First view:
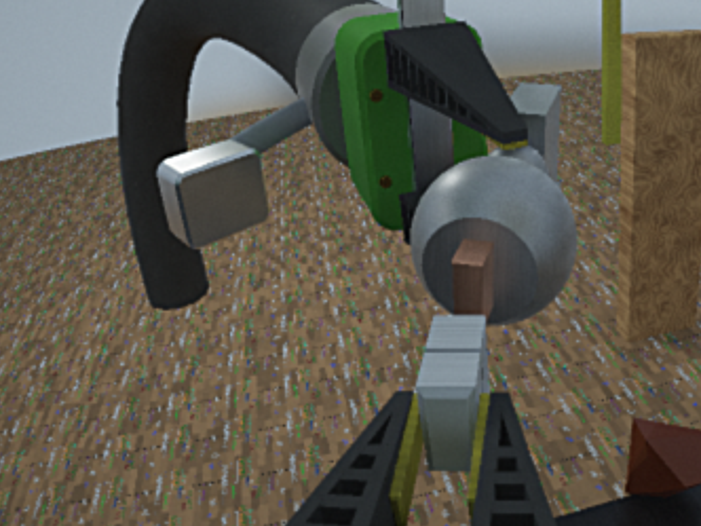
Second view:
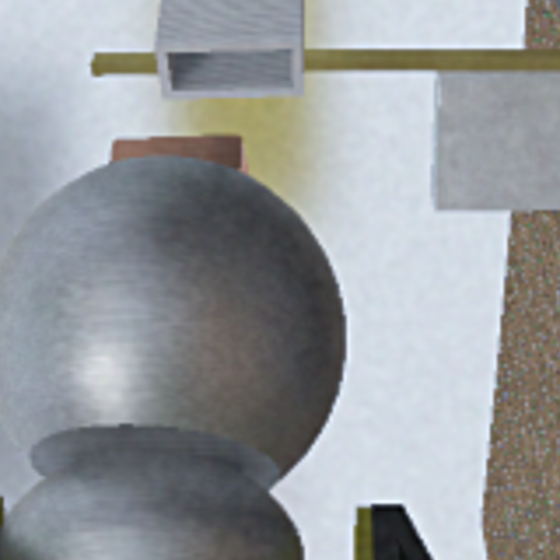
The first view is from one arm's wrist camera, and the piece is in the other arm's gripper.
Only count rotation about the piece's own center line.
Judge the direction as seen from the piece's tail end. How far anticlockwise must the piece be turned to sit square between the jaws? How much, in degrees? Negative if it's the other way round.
-3
